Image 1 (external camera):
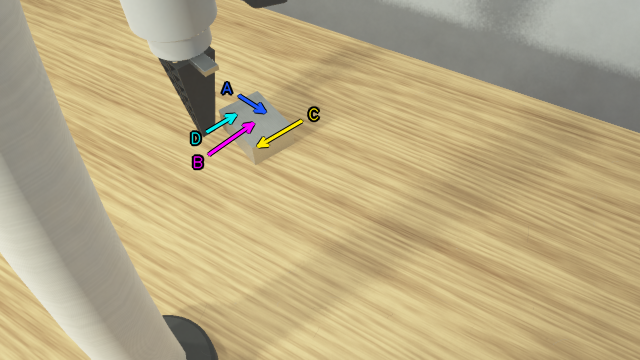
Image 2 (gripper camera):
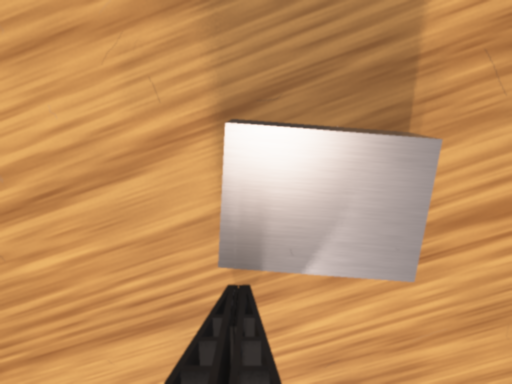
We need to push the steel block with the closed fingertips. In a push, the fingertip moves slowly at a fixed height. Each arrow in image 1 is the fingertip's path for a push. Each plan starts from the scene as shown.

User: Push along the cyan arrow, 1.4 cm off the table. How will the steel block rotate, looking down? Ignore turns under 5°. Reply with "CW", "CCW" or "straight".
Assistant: CW

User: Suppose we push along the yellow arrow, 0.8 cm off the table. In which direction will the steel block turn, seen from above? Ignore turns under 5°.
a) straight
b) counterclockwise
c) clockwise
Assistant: c
